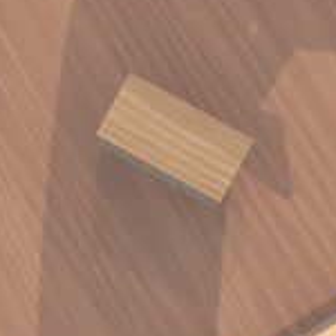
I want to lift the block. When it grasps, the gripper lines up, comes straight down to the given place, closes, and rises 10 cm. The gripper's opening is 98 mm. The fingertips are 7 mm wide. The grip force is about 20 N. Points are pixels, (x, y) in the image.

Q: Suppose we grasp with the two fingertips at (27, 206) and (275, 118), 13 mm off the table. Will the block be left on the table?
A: No.
